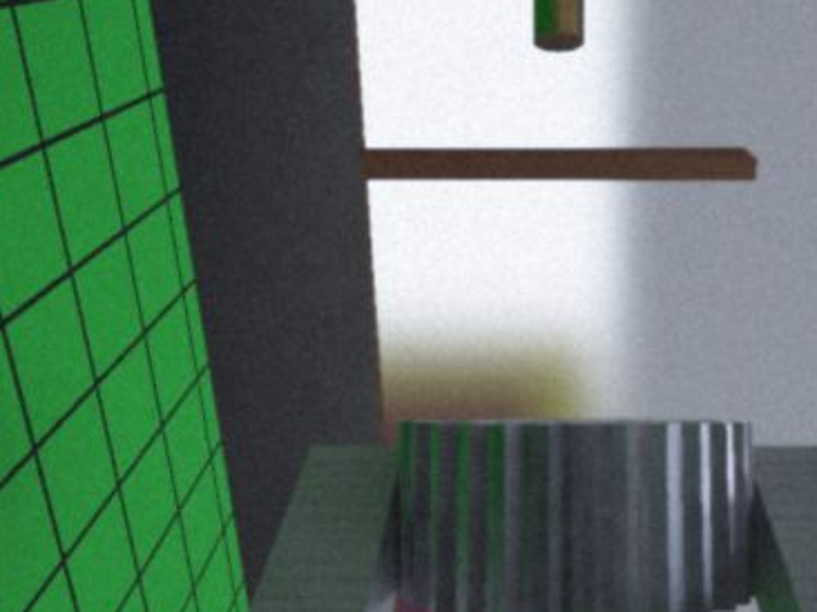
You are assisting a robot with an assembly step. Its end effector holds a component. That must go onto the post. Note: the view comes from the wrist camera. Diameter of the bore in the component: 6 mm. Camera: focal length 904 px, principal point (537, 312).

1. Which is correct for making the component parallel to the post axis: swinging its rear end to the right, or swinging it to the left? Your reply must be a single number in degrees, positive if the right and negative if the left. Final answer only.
0.0
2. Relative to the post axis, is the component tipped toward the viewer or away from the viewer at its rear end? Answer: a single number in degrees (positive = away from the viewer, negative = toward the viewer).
0.0
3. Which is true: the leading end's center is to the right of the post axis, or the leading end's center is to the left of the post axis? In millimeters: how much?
right, 1 mm
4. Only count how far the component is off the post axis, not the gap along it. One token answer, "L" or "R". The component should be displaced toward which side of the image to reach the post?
L
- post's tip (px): (558, 42)
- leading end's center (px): (573, 421)
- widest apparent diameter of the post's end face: 52 px
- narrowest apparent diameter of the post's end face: 21 px
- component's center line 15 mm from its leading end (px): (574, 570)
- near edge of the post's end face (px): (558, 32)
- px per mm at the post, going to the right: 9.3
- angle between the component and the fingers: 57.2°
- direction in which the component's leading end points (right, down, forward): [0.00, -0.99, 0.11]
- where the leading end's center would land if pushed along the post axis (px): (572, 42)
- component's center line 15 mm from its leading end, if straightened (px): (574, 570)
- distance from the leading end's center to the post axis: 1 mm
